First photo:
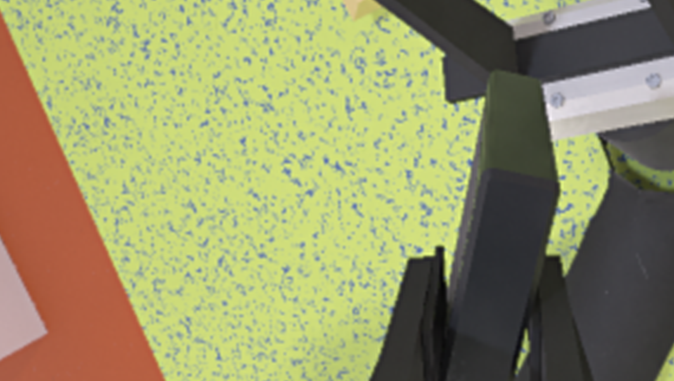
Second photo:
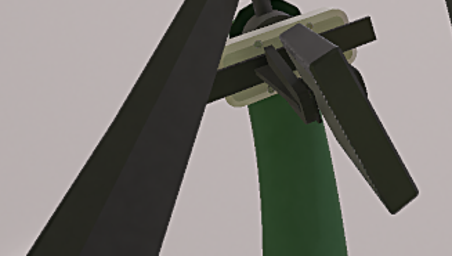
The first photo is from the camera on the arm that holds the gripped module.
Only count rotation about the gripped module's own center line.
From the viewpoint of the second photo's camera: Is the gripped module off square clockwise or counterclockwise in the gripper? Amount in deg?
Counterclockwise, 13°
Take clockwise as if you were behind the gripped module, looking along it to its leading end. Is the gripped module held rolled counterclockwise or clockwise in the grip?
Clockwise
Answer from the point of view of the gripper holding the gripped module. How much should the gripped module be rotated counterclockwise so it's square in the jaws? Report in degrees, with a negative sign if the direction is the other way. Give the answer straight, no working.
13
